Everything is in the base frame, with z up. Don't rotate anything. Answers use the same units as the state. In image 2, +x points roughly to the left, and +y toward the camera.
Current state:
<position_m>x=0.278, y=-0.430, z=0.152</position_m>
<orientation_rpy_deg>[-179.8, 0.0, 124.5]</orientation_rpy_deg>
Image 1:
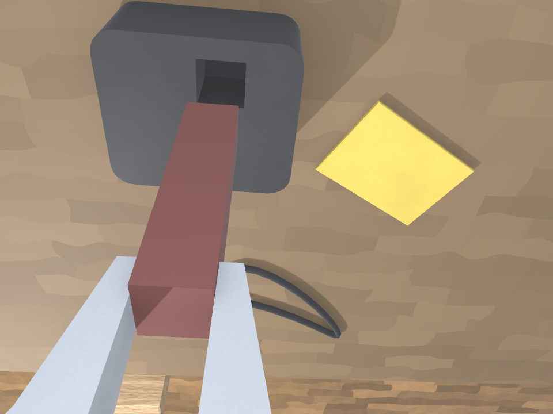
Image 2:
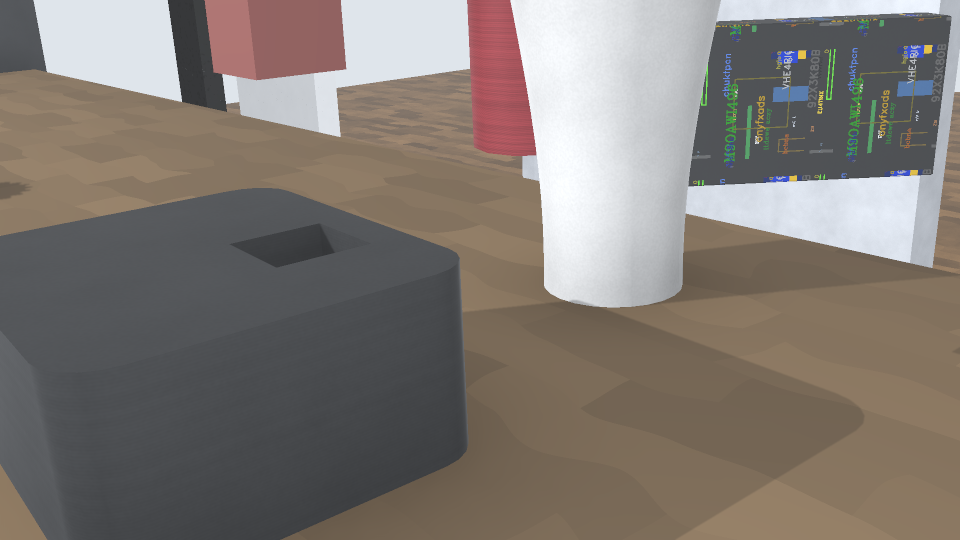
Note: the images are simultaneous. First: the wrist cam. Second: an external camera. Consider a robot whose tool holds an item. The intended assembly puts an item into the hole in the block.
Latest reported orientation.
[-179.8, 0.0, 124.5]

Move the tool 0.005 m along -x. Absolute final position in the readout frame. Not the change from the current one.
x=0.273, y=-0.430, z=0.152

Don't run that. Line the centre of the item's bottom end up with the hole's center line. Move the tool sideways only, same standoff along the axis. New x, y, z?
x=0.278, y=-0.431, z=0.152
